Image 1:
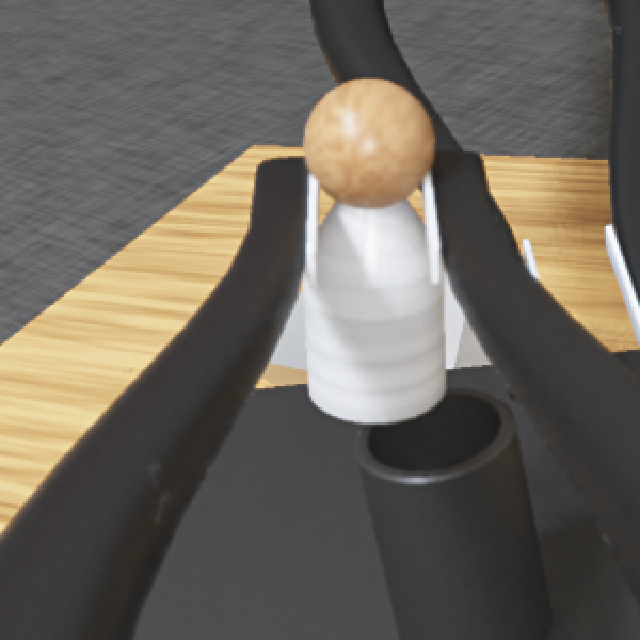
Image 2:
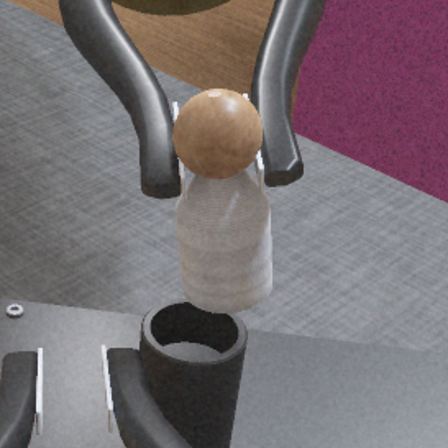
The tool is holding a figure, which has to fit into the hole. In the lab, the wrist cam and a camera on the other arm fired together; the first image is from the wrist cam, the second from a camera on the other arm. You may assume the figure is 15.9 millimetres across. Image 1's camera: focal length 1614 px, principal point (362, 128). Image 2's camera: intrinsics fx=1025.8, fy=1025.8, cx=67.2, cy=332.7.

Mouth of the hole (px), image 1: (433, 431)
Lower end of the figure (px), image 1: (377, 389)
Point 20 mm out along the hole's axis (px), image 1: (402, 283)
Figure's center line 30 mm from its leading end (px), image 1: (369, 149)
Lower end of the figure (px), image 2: (227, 287)
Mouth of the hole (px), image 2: (194, 328)
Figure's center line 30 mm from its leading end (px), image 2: (217, 137)
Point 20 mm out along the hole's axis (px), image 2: (205, 236)
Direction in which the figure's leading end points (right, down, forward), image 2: [0.15, 0.77, 0.62]
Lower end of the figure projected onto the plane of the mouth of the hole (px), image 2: (222, 323)
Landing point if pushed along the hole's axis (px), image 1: (391, 448)
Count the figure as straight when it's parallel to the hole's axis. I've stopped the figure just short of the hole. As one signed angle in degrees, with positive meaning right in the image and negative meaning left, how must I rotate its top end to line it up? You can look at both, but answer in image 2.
9°
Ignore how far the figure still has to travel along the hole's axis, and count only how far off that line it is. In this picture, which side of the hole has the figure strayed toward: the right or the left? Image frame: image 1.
It has strayed toward the left.
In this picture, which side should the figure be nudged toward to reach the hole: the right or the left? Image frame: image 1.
It should be nudged toward the right.
